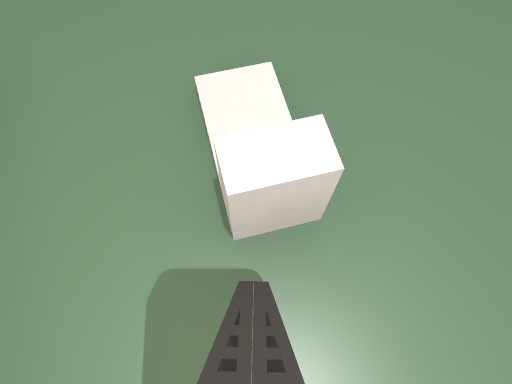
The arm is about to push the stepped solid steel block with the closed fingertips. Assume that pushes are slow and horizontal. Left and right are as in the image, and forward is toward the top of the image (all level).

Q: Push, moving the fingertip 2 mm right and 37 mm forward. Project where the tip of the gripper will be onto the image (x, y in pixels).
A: [261, 174]

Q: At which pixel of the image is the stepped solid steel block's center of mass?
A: [263, 158]

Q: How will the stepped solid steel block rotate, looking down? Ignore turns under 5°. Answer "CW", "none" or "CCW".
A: none

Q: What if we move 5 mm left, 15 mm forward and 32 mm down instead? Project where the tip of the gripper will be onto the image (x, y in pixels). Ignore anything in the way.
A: [239, 265]

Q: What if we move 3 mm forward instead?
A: [253, 281]
